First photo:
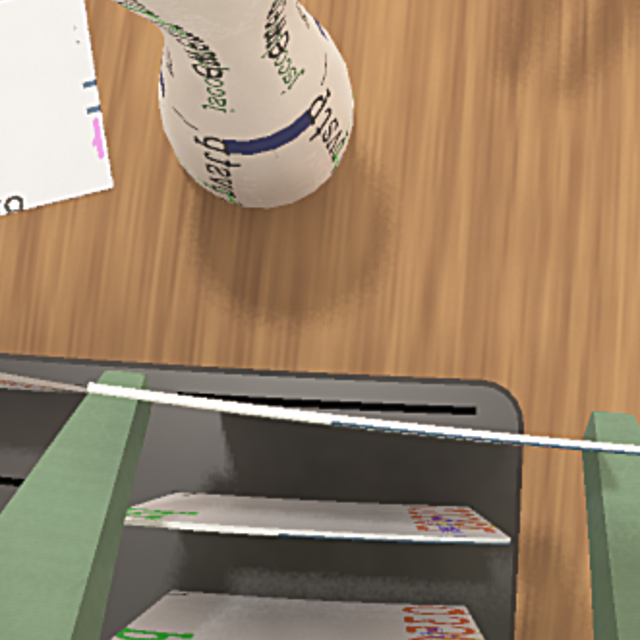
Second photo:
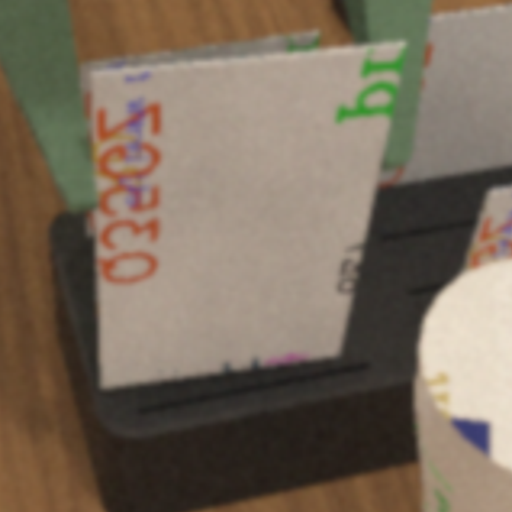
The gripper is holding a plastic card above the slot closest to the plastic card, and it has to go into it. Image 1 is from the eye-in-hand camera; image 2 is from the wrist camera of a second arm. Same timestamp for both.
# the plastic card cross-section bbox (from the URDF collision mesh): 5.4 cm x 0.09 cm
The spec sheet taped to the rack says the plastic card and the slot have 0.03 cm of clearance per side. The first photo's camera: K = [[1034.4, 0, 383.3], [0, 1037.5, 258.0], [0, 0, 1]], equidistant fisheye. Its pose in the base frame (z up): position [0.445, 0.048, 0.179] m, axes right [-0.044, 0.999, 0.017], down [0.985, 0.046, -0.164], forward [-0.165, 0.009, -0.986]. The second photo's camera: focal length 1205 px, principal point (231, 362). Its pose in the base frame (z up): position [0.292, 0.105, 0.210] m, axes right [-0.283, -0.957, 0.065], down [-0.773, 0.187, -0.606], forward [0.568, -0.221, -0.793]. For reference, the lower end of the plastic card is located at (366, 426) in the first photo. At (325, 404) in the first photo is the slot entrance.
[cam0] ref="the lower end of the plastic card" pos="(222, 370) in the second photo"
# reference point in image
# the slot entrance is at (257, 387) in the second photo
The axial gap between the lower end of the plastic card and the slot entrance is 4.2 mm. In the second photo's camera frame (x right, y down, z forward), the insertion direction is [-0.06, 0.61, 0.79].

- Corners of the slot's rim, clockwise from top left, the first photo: (181, 392), (472, 406), (472, 415), (180, 400)
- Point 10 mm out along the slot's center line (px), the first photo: (323, 403)
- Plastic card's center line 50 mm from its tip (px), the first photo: (366, 425)
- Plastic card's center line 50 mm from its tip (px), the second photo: (237, 211)
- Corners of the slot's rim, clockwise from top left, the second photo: (141, 408), (366, 362), (368, 368), (143, 413)
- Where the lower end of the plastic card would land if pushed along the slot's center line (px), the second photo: (220, 381)
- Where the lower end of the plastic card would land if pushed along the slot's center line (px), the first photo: (366, 426)
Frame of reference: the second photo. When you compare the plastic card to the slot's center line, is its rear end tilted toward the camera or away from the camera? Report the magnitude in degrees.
0.0°
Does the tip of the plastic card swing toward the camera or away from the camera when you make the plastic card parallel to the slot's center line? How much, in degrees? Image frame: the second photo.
0.0°
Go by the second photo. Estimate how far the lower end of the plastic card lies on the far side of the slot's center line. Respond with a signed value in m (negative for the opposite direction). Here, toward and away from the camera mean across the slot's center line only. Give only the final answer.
0.001
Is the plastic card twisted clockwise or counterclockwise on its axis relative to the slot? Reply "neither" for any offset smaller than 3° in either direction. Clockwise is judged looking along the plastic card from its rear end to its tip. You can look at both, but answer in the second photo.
Clockwise
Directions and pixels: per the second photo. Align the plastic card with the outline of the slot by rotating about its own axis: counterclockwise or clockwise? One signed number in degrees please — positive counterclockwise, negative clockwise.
3.9
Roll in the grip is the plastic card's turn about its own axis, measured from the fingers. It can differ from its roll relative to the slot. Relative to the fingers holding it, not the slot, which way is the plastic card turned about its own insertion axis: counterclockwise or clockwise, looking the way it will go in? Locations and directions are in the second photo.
Clockwise
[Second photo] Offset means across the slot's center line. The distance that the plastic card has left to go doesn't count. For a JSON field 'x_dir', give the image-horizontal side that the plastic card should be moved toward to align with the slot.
right
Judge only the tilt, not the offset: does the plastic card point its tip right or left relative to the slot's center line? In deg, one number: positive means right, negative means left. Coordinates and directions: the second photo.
0.0
